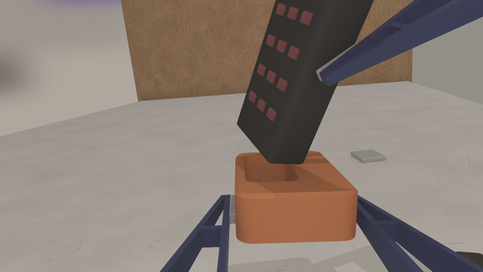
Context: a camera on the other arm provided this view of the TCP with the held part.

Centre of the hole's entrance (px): (268, 166)
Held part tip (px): (267, 143)
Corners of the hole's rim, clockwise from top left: (243, 155), (285, 154), (300, 181), (245, 182)
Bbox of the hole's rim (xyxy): [243, 154, 300, 182]
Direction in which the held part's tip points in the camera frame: [-0.29, 0.87, 0.39]
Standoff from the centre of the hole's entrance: 9 mm
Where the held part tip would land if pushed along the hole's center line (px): (267, 161)
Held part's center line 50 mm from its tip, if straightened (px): (266, 23)
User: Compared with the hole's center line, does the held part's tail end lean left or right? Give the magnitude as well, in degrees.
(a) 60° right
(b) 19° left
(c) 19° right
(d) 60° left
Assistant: c
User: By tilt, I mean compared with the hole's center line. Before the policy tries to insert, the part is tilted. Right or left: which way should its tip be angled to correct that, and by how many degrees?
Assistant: Right, 19 degrees
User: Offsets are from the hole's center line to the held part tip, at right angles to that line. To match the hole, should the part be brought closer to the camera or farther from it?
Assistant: Closer
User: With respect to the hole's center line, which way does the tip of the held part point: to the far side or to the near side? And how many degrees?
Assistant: Far side, 11°
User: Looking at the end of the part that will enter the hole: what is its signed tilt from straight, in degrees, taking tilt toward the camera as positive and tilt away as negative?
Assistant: -11°
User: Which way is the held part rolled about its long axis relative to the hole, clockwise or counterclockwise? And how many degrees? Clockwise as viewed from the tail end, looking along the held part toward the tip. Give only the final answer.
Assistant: Counterclockwise, 25°
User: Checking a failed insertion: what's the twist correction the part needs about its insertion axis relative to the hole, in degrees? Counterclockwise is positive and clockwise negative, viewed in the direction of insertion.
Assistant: -25°
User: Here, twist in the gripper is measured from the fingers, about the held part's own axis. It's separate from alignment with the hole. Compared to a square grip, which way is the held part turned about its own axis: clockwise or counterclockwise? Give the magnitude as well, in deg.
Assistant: Counterclockwise, 5°
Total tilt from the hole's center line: 22°
